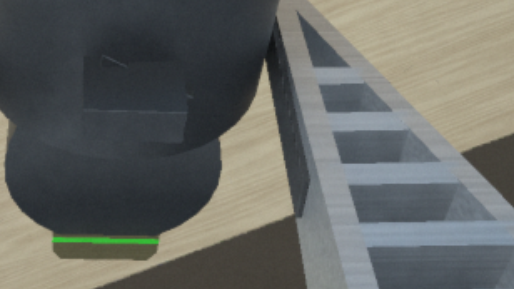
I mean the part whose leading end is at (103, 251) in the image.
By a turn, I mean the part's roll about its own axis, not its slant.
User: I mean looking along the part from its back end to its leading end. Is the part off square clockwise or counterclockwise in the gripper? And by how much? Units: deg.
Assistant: Counterclockwise, 0.7°
